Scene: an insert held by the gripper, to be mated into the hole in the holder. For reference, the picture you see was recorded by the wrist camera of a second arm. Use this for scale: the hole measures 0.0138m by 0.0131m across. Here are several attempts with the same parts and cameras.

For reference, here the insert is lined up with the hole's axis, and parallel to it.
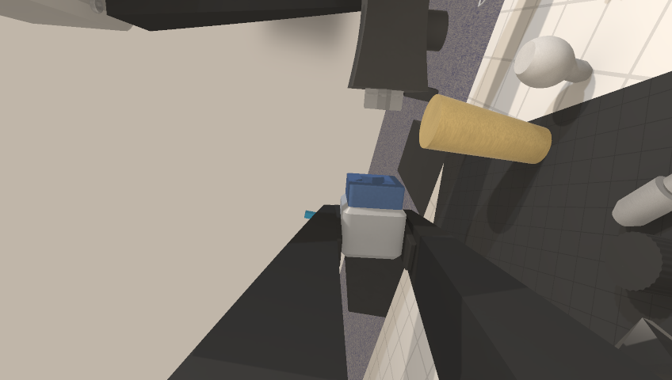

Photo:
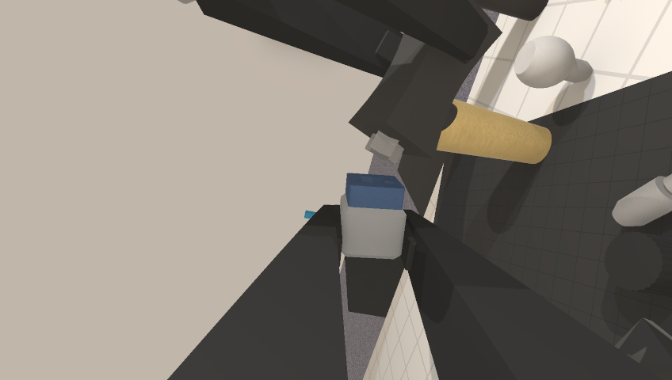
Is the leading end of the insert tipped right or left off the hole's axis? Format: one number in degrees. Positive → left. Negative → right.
23

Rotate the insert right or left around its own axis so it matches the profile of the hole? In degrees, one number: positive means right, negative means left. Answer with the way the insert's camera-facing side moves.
-20

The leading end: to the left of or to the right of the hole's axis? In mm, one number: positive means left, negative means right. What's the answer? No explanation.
-1
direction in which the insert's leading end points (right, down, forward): [-0.48, 0.87, -0.04]
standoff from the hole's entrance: 8 mm

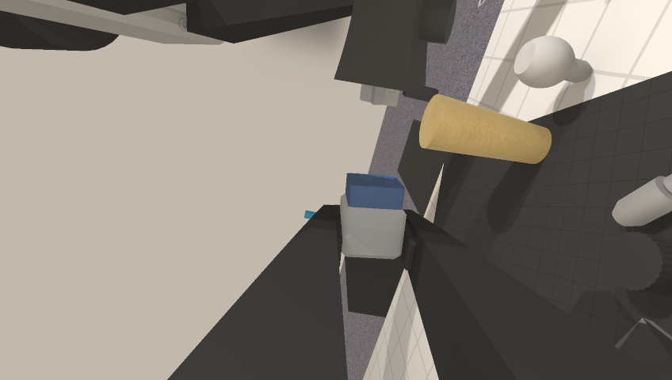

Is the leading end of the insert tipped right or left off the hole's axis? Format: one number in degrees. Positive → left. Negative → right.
3

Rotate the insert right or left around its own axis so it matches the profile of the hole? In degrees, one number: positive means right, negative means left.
26

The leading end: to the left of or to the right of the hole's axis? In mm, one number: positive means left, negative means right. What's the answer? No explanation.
1
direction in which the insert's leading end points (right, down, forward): [-0.11, 0.91, 0.40]
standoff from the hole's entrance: 25 mm
